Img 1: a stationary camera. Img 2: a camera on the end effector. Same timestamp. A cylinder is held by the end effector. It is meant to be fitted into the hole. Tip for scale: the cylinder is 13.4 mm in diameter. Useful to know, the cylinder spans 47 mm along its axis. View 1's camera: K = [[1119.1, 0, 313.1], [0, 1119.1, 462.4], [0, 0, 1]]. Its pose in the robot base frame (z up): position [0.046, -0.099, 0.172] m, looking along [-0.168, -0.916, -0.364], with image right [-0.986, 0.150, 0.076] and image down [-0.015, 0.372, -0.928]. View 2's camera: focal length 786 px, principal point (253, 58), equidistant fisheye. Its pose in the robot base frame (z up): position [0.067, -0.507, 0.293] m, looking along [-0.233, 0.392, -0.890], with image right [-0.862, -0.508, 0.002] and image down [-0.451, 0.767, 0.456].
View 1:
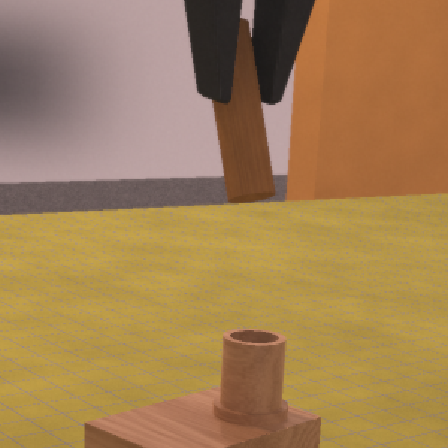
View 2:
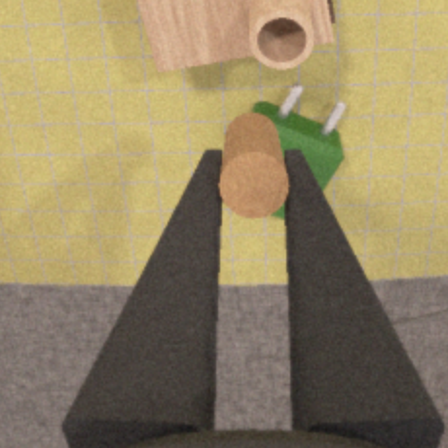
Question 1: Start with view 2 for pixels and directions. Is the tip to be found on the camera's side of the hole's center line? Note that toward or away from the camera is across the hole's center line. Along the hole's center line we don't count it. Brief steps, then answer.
View 2: tip at (251, 138), hole at (281, 40)
View 1: tip at (252, 197), hole at (254, 336)
Let g be the gap along the axis, d the offset away from view 2's camera, and s the offset to the right in view 2
s ≈ -9.3 mm
In view 2 it looks 24.0 mm out along the axis: 0.44 g + 0.9 d + 0.04 s = 24.0
In view 1 it looks 38.3 mm out along the axis: 0.97 g - 0.2 d + 0.17 s = 38.3
Solving: g = 42.4 mm, d = 6.3 mm
Answer: No
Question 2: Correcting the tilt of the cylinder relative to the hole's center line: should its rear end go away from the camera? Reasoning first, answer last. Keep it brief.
If it were straight, the cylinder would be seen about 33° from end-on
It's seen about 11° from end-on
Its rear end leans 33 - 11 = 22° towards the camera, so its tip points away from the camera
Answer: Yes
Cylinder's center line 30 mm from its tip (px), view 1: (234, 88)
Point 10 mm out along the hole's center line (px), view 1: (256, 304)
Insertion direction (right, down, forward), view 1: [-0.08, 0.93, 0.36]
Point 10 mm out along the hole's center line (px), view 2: (283, 55)
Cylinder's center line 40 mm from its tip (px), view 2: (253, 176)
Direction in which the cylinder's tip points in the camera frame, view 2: [-0.01, -0.09, 1.00]
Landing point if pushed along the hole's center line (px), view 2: (251, 61)
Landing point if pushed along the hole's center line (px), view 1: (243, 345)
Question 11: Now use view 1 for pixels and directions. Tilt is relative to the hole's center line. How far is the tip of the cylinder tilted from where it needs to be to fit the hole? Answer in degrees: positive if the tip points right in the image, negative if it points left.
+12°
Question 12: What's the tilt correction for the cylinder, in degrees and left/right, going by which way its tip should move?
12° left
